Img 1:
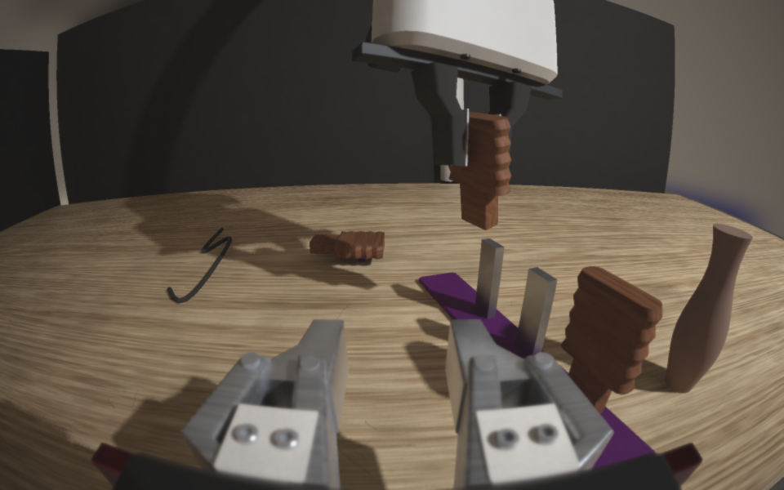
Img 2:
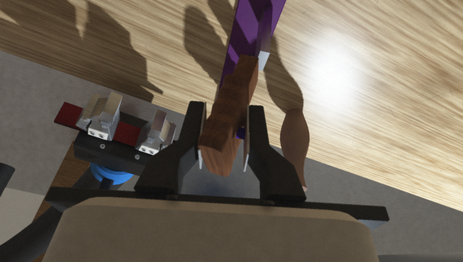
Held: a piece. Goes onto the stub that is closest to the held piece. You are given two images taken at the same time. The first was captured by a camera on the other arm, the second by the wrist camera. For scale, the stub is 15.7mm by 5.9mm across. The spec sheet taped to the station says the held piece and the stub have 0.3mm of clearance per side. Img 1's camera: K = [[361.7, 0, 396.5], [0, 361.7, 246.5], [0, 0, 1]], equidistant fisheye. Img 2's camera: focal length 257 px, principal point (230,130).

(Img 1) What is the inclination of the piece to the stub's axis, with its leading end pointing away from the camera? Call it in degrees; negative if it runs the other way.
11
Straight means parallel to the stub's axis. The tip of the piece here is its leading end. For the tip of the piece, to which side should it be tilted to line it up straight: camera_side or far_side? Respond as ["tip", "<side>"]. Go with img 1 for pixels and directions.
["tip", "camera_side"]
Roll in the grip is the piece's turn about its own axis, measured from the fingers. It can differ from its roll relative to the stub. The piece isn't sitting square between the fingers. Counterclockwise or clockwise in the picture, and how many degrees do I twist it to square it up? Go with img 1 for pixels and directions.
Clockwise, 7°
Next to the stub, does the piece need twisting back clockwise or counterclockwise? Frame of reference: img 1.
clockwise
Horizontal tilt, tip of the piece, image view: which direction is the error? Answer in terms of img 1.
Right
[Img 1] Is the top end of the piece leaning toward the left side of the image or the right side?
Left side
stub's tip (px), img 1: (492,243)
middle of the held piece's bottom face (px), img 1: (479,221)
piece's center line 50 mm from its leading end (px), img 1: (476,136)
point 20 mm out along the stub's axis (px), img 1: (495,209)
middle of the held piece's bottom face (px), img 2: (249,67)
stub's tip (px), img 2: (261,61)
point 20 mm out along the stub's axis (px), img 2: (259,85)
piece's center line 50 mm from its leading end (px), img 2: (221,142)
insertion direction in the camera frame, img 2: [0.12, -0.85, 0.51]
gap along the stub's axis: 12 mm
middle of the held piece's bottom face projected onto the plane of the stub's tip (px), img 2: (251,53)
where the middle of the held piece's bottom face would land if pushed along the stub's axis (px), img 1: (477,241)
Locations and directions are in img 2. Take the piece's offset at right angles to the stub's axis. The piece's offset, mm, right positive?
-7 mm
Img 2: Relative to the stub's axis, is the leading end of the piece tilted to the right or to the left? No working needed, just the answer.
right
